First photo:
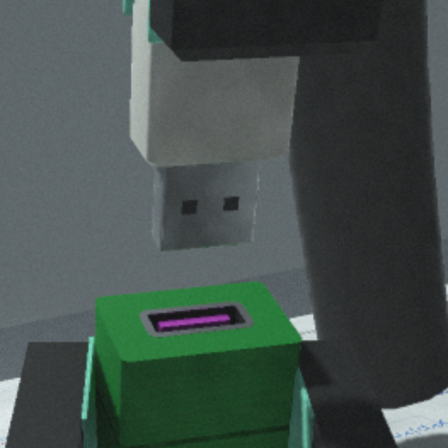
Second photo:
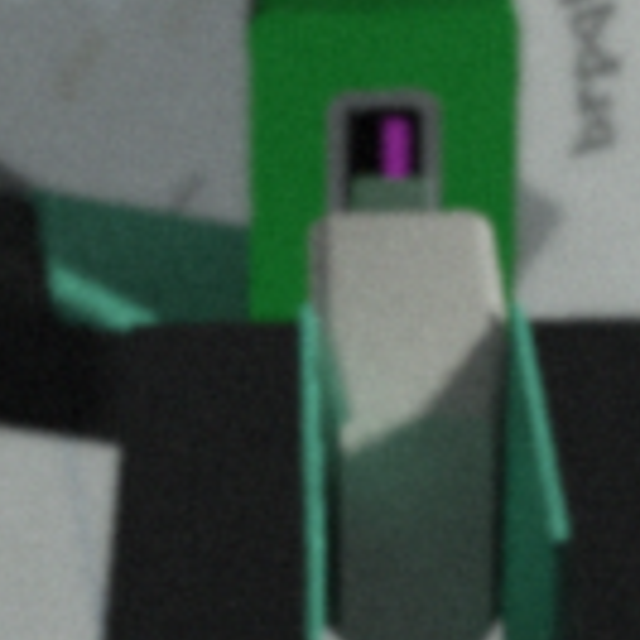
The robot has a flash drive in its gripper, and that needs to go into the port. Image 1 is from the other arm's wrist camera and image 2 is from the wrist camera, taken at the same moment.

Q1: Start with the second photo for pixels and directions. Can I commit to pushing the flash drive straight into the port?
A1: Yes. It's lined up and straight, so slide it straight in.
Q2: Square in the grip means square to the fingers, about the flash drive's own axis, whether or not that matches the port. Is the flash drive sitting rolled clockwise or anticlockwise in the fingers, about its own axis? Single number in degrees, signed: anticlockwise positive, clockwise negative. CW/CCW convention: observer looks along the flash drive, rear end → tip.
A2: 0
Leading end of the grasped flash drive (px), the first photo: (201, 240)
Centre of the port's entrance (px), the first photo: (196, 319)
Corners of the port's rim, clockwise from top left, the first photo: (146, 314), (235, 305), (247, 323), (156, 333)
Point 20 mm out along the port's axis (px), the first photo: (206, 174)
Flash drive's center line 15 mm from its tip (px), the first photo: (209, 123)
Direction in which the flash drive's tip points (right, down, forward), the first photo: [-0.04, 0.81, 0.59]
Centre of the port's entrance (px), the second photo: (383, 201)
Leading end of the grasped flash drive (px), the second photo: (390, 272)
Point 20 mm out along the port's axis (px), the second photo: (396, 332)
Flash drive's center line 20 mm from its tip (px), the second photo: (404, 419)
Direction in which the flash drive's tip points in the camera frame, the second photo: [0.01, -0.48, 0.88]
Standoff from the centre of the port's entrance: 11.3 mm
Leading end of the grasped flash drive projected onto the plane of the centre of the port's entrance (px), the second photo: (383, 201)
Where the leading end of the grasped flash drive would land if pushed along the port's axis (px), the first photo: (196, 319)
